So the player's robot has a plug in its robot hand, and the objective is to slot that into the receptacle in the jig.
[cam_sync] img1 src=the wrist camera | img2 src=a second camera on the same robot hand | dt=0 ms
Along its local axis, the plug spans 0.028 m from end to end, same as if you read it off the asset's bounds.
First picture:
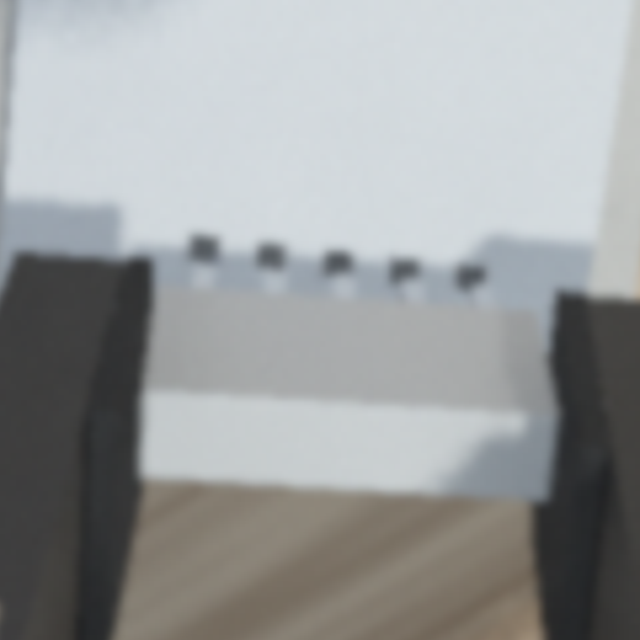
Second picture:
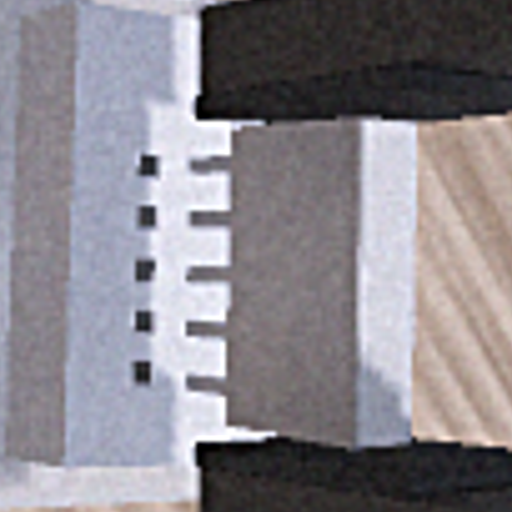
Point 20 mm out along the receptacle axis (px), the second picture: [274, 267]
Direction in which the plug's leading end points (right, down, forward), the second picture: [-0.55, -0.03, 0.83]
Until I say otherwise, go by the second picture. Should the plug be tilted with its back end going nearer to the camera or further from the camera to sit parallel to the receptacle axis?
Further
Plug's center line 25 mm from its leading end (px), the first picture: [347, 427]
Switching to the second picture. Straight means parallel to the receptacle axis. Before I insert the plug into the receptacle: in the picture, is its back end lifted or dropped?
Dropped
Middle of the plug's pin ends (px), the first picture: [343, 285]
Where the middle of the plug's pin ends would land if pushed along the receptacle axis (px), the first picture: [344, 255]
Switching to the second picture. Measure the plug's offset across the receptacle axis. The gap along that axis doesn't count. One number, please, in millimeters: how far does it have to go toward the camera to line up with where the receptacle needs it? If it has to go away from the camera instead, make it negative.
+0.8 mm
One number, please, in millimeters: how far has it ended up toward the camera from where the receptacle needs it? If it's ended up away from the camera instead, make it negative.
-0.8 mm
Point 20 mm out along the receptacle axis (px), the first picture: [331, 361]
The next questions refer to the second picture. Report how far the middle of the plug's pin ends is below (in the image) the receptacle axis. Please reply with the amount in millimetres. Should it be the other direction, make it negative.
0.5
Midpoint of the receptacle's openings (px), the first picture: [337, 265]
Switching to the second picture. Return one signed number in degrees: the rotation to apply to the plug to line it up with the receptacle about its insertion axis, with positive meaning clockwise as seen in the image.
2.1
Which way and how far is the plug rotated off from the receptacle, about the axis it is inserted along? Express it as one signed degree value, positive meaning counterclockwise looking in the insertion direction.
+2.1°
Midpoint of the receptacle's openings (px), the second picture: [147, 269]
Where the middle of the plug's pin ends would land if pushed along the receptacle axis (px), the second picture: [154, 274]
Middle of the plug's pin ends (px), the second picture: [193, 274]
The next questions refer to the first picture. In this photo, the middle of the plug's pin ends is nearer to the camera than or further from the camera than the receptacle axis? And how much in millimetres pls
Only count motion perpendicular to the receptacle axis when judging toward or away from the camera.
Nearer, 0.8 mm
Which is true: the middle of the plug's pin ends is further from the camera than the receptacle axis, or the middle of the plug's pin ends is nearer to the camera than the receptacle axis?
Nearer
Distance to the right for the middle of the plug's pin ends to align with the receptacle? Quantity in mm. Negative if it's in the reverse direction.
-0.5
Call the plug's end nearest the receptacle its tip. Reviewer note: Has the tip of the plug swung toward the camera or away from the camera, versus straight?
The tip has swung 1.9° toward the camera.
